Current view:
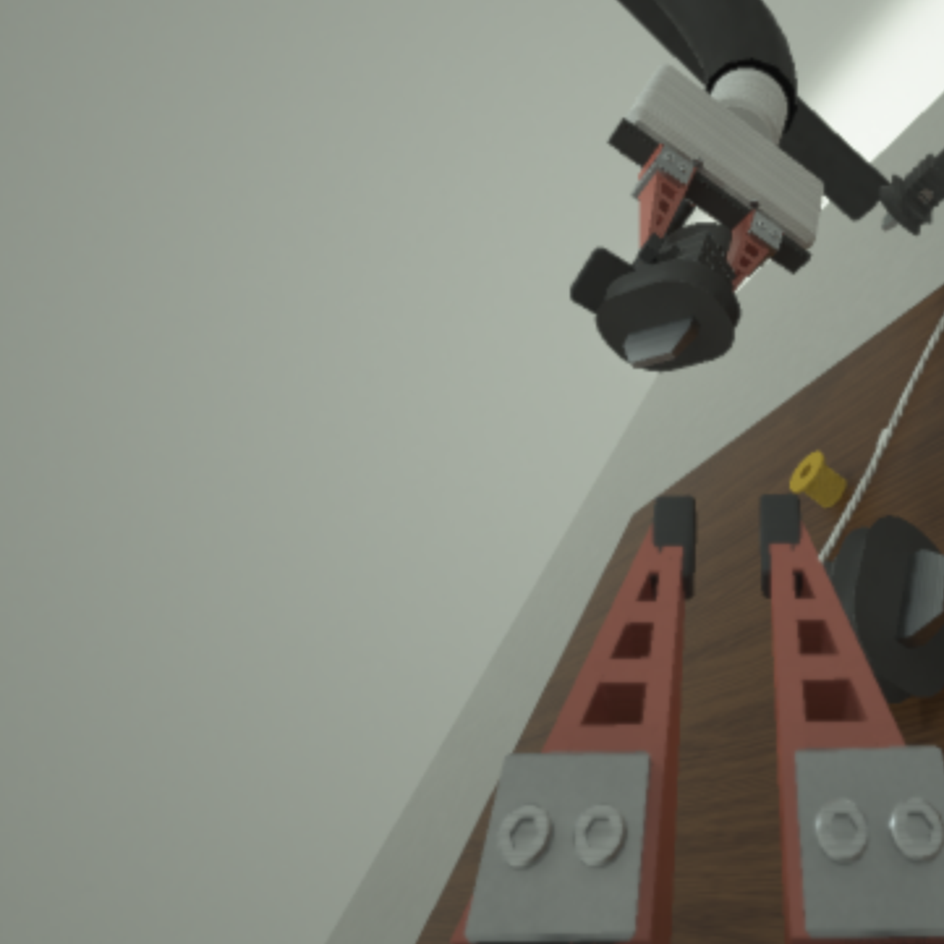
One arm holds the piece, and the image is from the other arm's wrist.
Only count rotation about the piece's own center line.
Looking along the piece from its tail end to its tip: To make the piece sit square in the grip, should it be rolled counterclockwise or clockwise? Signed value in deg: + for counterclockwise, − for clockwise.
-25
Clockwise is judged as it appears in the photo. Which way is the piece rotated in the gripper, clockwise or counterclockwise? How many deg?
Clockwise, 25°
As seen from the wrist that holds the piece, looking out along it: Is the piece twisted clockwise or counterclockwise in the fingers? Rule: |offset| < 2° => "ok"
Counterclockwise
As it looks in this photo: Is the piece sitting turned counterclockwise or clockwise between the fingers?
Clockwise
